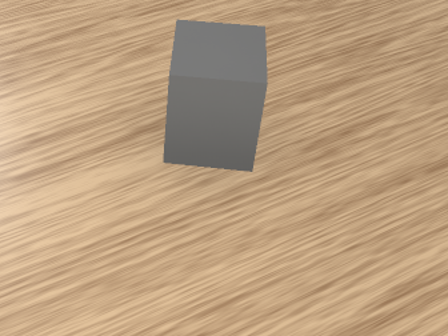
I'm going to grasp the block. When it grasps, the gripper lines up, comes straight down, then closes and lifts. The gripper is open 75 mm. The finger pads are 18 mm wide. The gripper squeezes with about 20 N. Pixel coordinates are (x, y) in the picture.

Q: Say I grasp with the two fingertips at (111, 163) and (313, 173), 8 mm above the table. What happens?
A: A finger catches its edge, and pushes it aside.
